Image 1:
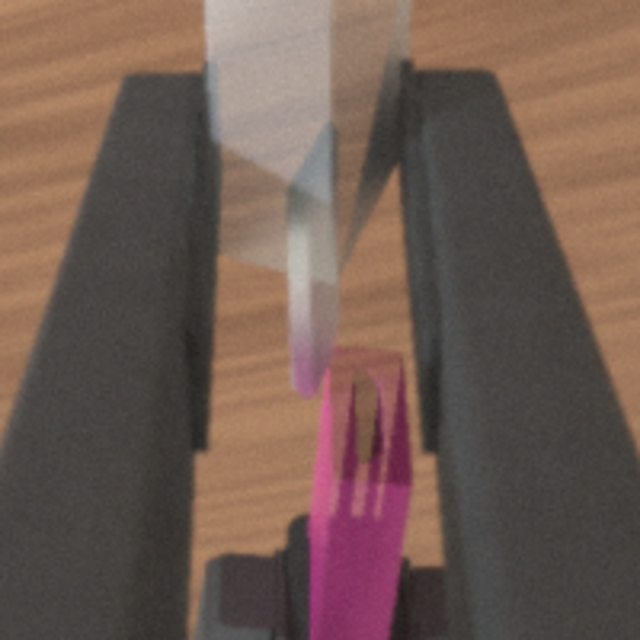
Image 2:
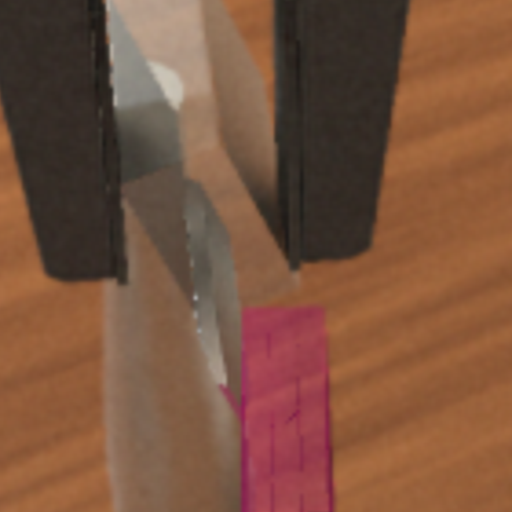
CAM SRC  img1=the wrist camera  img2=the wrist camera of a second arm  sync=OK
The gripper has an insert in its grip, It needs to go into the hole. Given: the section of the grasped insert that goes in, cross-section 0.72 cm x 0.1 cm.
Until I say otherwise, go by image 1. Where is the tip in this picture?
(319, 379)
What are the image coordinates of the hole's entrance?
(369, 412)
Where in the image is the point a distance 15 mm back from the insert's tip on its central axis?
(316, 202)
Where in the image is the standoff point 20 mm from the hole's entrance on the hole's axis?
(401, 167)
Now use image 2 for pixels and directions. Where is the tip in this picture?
(232, 401)
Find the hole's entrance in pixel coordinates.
(284, 376)
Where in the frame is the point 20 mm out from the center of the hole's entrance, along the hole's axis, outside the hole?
(279, 174)
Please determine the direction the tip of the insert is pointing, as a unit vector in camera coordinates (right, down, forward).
[0.08, 0.66, -0.75]
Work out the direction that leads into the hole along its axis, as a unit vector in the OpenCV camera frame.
[-0.01, 0.65, -0.76]
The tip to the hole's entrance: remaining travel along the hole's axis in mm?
0.3 mm
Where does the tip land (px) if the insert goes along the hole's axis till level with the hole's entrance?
(232, 404)
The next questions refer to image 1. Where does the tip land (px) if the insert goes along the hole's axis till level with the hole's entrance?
(318, 381)
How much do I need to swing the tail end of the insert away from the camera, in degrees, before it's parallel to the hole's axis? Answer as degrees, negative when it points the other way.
1.3
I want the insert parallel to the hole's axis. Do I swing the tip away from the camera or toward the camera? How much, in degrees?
toward, 1.3°
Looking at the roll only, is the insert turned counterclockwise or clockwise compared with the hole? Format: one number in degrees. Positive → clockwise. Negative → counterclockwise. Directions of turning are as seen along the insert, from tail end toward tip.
21.3
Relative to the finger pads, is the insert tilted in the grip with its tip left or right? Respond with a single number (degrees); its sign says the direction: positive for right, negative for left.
0.0
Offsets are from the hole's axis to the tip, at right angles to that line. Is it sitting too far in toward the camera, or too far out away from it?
Too far out away from it
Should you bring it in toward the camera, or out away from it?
In toward the camera
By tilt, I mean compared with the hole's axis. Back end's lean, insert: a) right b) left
b
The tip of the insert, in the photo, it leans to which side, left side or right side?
right
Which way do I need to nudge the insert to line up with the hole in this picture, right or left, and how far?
Right, 3.5 mm
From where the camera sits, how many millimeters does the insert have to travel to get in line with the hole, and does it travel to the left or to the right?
3.5 mm, to the right
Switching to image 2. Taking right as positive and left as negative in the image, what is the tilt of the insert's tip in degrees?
5.3°
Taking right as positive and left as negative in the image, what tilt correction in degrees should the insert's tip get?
-5.3°
